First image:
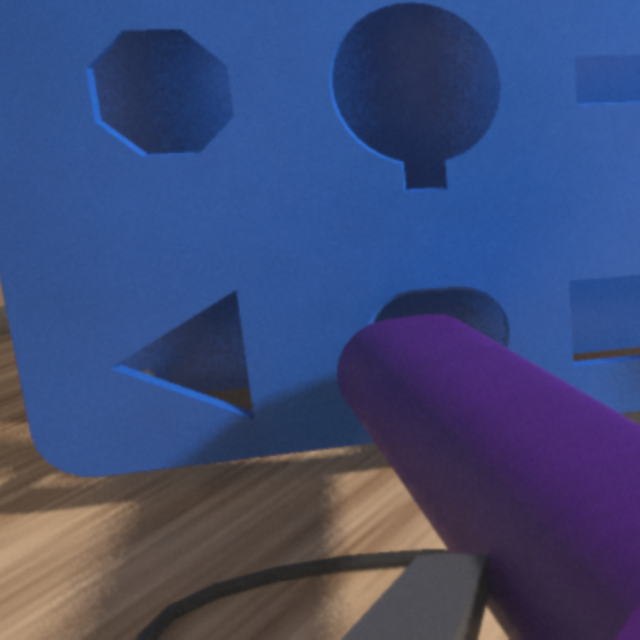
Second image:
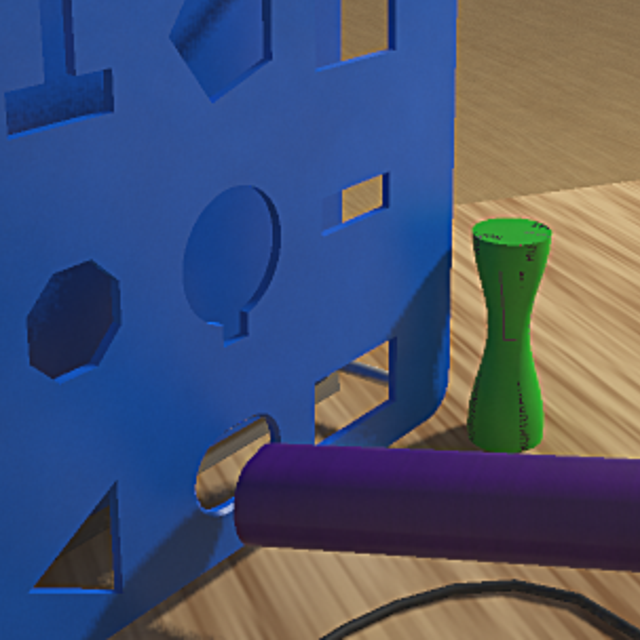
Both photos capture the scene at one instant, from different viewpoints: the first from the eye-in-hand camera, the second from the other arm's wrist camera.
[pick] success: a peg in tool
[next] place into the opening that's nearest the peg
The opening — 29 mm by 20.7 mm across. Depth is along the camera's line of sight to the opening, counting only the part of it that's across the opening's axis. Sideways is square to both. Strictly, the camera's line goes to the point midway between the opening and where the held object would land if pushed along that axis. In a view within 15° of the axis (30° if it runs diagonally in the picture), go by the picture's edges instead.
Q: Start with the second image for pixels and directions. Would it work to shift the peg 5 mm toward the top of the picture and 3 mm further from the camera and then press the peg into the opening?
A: Not yet. Tilt the peg's rear end 17° toward the bottom of the picture and 10° nearer to the camera, pivoting on its tip. Then make that move, and push it straight in.
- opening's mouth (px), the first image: (438, 336)
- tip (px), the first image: (409, 364)
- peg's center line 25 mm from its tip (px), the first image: (440, 391)
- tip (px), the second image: (259, 493)
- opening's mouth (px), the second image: (239, 464)
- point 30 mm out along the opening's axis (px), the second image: (334, 502)
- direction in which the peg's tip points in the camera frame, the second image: [-0.96, 0.03, 0.29]
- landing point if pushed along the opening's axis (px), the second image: (225, 479)
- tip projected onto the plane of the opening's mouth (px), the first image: (414, 345)
